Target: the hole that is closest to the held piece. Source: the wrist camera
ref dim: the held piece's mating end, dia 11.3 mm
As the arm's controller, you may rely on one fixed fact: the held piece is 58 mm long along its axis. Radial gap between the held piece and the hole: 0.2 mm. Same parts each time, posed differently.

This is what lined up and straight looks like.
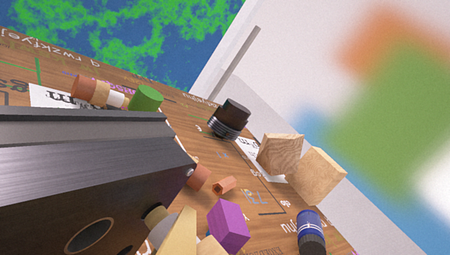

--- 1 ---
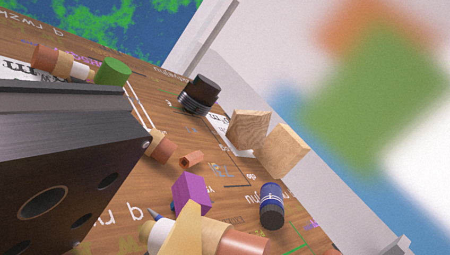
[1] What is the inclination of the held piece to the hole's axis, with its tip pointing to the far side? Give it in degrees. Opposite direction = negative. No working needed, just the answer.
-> 24
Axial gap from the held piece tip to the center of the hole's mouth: 31.6 mm

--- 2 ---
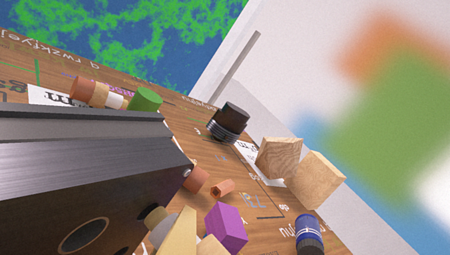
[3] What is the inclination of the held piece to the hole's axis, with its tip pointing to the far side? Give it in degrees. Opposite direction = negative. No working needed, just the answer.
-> -1
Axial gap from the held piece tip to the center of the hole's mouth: 2.3 mm

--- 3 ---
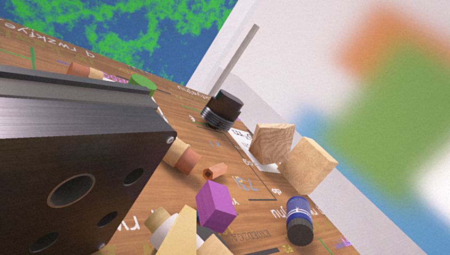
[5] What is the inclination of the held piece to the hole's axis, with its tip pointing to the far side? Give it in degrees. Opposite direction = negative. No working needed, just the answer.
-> -5
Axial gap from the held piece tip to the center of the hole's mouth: 22.6 mm

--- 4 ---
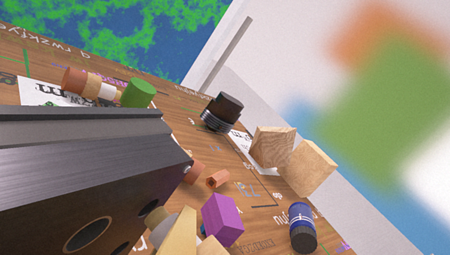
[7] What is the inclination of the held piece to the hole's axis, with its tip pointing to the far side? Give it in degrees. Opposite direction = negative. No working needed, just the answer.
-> 0
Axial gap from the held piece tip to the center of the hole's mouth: 3.9 mm

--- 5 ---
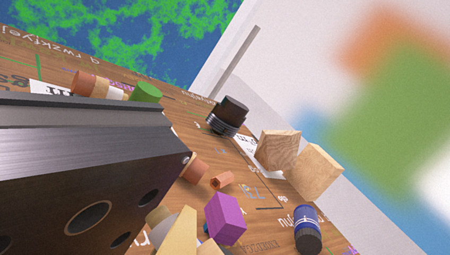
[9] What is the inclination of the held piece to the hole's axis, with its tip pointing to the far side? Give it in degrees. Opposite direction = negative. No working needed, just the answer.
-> -3
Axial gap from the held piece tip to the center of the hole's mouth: 8.6 mm

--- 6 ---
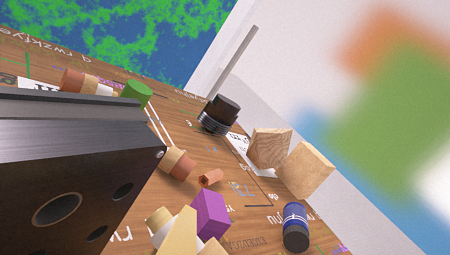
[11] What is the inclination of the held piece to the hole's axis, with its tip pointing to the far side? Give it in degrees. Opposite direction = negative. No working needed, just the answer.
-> -11
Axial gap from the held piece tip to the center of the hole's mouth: 21.1 mm

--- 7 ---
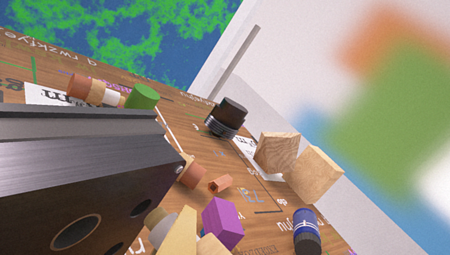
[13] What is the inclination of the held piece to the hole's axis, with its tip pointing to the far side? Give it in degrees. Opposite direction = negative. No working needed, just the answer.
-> 2
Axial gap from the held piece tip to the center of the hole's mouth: 6.4 mm
